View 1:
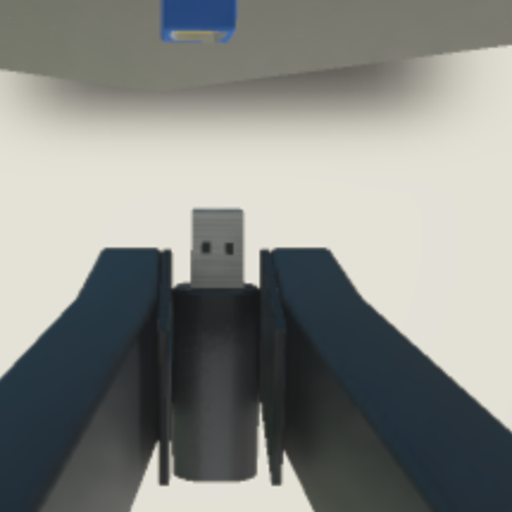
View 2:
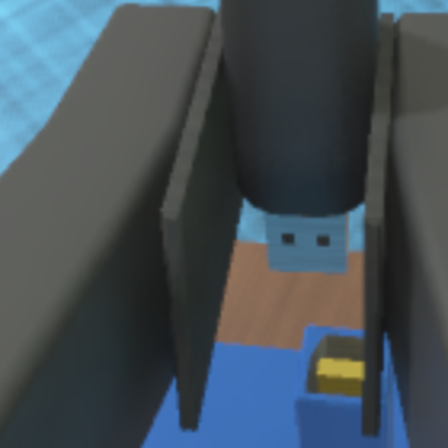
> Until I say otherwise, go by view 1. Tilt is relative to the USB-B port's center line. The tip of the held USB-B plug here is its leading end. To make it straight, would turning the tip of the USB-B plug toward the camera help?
No
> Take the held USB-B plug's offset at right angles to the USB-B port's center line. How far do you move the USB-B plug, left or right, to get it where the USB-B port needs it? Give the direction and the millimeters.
3 mm left
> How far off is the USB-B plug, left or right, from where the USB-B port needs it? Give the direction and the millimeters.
3 mm right
